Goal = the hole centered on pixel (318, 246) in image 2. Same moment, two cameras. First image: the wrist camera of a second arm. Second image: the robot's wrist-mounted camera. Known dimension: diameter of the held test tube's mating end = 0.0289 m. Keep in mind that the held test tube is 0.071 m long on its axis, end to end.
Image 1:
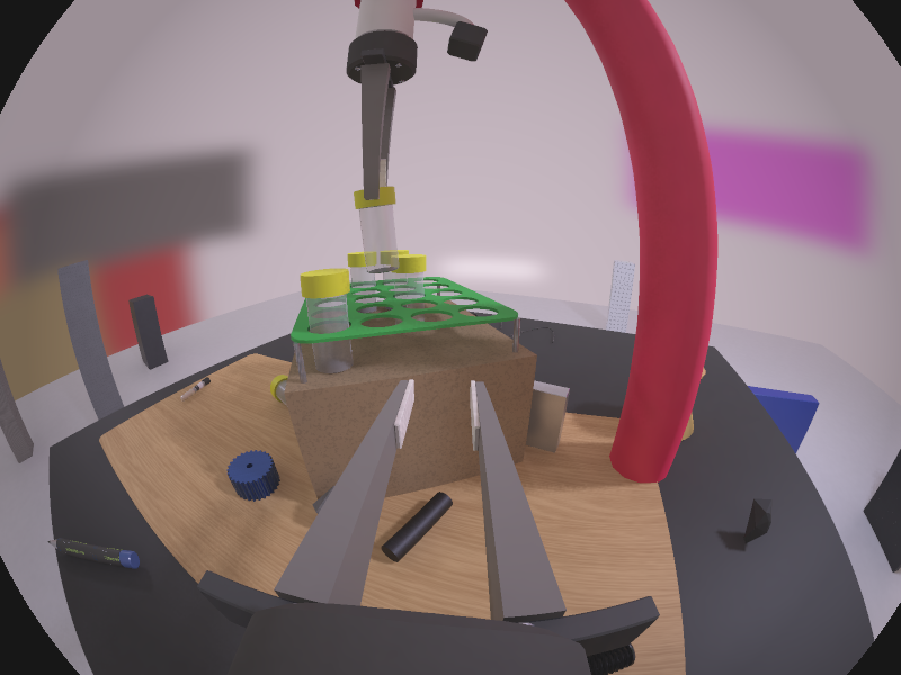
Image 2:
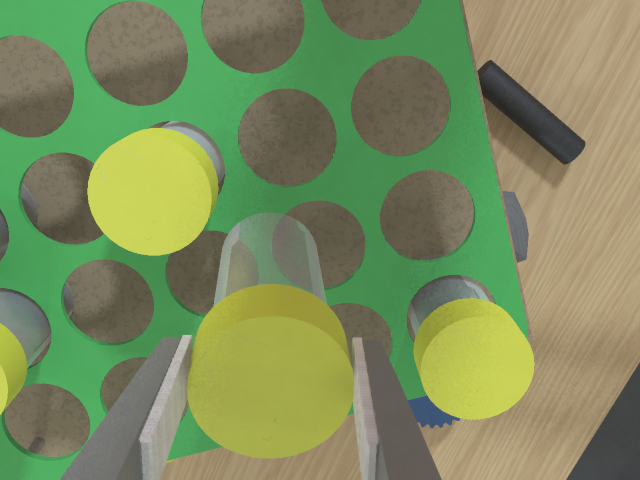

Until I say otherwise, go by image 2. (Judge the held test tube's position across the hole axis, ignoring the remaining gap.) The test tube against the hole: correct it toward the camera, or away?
away

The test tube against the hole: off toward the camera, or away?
toward the camera

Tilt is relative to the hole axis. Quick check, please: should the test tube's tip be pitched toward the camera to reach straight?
No

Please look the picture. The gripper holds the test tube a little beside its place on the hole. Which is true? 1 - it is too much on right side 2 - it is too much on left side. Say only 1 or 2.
2

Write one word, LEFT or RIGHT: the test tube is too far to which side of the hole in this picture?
LEFT

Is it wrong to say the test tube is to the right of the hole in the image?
Yes

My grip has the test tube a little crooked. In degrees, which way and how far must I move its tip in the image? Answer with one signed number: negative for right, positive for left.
-4°

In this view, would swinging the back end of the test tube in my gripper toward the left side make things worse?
No

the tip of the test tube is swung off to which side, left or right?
left
